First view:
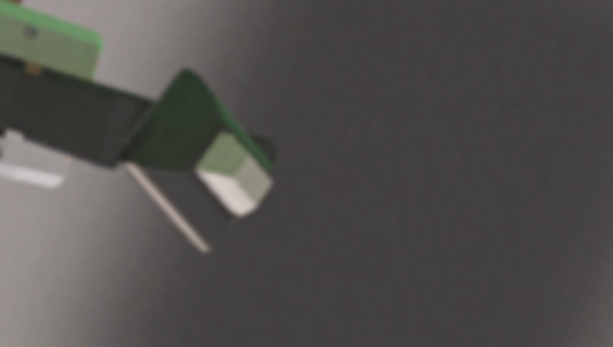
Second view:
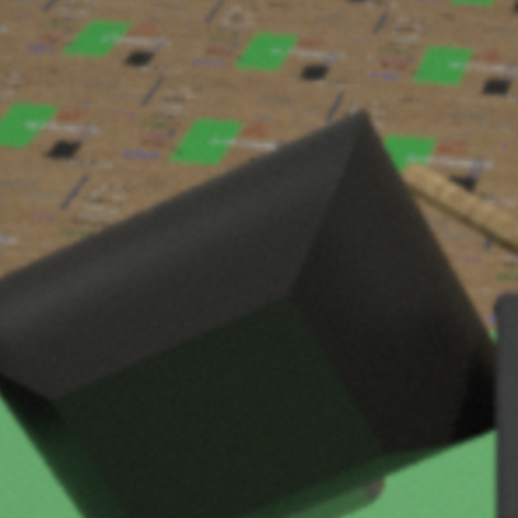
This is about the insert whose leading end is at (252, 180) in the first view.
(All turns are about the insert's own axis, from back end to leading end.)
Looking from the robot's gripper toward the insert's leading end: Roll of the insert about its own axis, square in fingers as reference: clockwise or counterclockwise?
Counterclockwise

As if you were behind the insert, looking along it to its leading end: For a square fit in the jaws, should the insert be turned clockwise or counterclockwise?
Clockwise

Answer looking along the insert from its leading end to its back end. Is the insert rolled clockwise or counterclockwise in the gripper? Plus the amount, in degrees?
Clockwise, 26°
